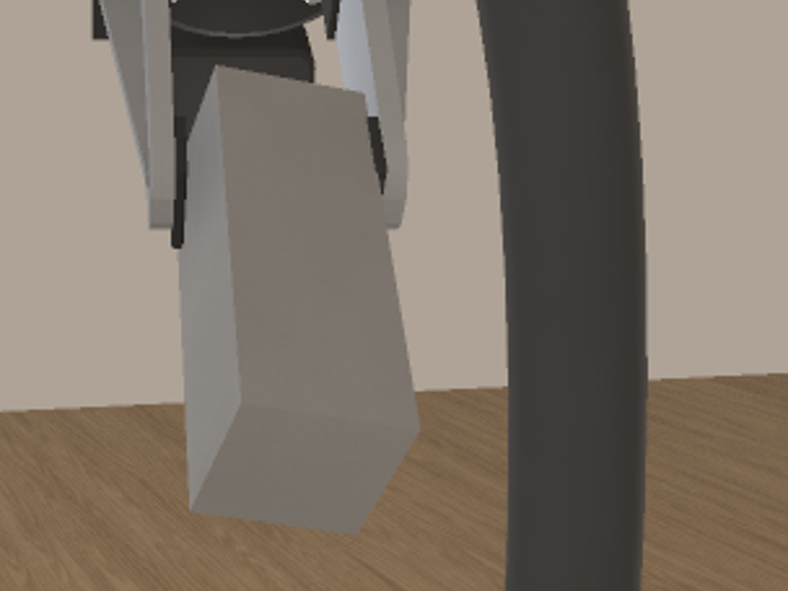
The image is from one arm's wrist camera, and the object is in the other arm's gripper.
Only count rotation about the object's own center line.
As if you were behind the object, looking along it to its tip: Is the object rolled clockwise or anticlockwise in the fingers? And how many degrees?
13 deg anticlockwise

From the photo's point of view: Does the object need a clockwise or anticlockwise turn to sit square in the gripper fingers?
Anticlockwise
